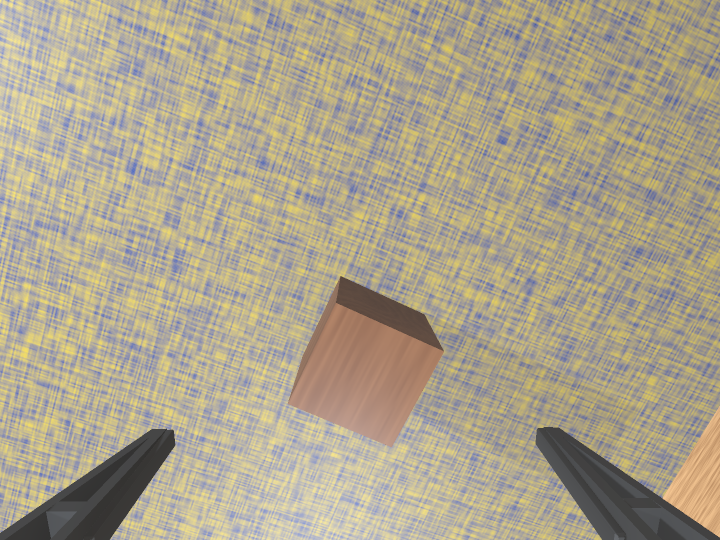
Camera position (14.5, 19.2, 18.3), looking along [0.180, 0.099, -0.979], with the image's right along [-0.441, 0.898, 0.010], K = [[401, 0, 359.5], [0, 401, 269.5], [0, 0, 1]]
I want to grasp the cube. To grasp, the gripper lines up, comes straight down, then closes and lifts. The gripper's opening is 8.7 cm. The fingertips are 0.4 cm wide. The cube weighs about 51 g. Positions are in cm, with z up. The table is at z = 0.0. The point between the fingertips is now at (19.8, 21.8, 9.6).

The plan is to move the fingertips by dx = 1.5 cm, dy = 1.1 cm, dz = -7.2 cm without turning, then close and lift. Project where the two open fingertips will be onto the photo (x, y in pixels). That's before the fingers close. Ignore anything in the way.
(262, 371) and (466, 370)

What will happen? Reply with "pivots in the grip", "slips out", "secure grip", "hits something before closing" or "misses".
secure grip
